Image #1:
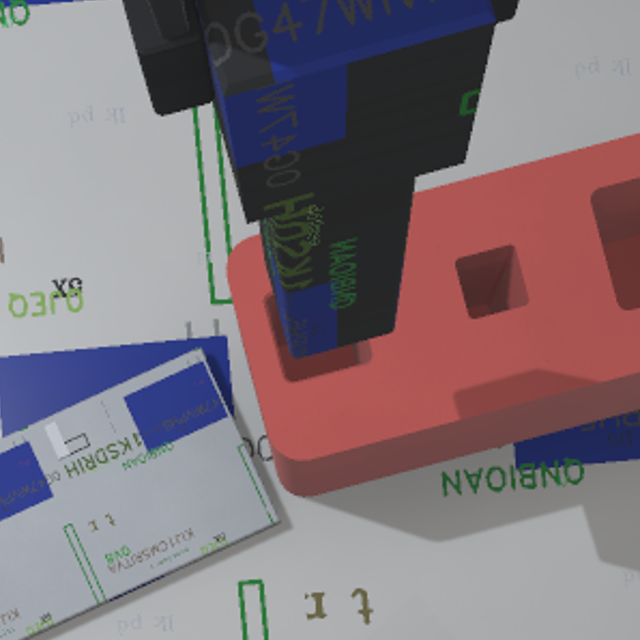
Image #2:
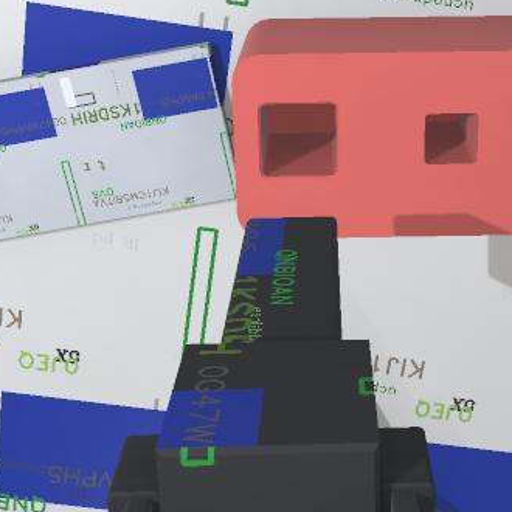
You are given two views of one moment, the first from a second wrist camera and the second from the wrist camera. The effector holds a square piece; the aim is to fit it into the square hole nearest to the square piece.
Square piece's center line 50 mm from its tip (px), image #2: (286, 342)
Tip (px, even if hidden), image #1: (329, 296)
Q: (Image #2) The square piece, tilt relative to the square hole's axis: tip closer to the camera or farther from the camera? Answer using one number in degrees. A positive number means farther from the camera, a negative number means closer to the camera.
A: 3
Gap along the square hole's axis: 65 mm
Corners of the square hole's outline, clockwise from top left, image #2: (259, 105), (337, 104), (338, 176), (262, 177)
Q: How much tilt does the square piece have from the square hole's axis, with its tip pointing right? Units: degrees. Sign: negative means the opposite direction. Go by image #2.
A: 0
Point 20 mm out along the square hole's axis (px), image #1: (319, 304)
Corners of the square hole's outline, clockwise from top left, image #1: (264, 295), (351, 272), (374, 359), (287, 382)
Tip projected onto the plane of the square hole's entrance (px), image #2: (297, 178)
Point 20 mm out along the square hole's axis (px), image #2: (298, 160)
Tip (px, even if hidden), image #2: (293, 258)
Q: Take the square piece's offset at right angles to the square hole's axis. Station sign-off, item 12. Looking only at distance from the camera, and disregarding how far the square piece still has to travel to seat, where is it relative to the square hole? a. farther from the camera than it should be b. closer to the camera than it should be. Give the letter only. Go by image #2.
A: a
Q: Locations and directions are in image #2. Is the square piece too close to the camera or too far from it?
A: Too far
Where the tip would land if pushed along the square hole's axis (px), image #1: (328, 374)
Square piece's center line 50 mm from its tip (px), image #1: (327, 191)
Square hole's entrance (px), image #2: (299, 141)
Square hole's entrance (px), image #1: (319, 327)
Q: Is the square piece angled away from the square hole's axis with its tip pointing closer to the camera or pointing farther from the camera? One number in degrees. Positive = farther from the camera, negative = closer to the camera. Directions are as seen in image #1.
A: -2
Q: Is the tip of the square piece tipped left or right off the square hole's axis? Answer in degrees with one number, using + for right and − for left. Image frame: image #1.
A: 1
